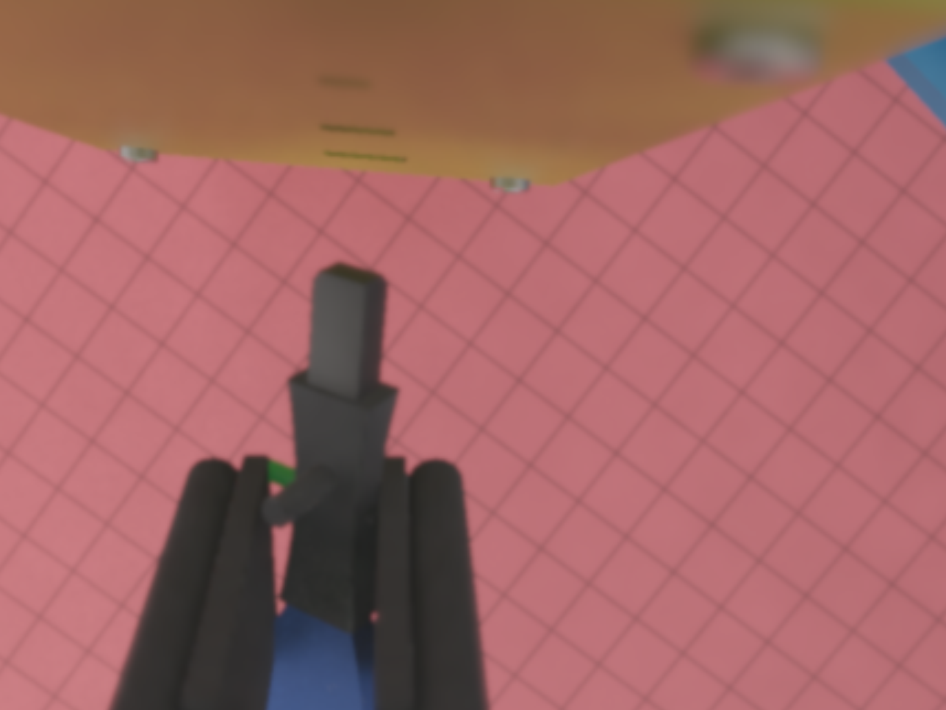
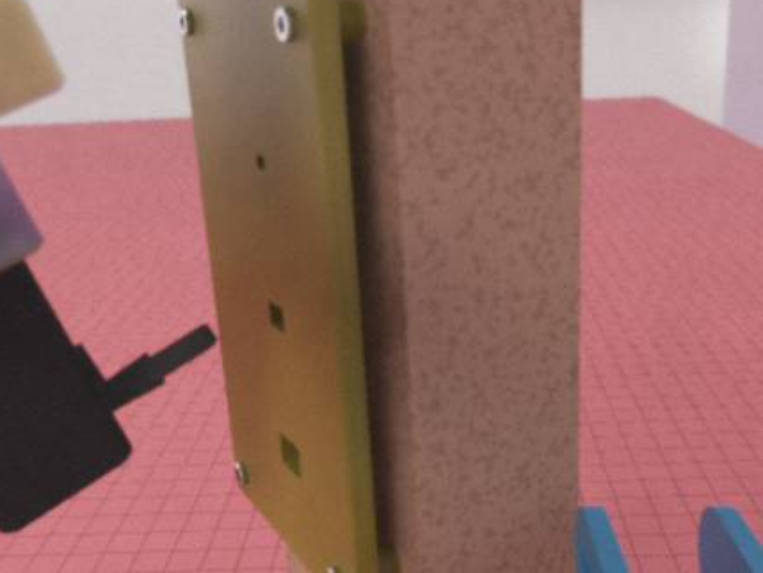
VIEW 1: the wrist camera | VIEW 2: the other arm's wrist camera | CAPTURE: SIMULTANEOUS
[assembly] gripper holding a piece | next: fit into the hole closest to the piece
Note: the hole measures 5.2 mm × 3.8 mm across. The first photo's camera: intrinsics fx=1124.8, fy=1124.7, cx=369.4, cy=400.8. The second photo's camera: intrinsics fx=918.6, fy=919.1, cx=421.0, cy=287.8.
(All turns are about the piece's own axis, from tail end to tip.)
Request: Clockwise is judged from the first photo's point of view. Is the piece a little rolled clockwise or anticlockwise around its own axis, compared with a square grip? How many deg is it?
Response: 31.7 degrees clockwise
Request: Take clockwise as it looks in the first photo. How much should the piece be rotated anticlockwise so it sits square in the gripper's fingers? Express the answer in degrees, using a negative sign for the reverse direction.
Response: 31.7
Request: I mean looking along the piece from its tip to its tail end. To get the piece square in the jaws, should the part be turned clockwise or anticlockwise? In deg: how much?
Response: 31.7 degrees anticlockwise
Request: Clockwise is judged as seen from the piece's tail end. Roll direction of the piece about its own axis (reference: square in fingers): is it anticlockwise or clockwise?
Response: Anticlockwise
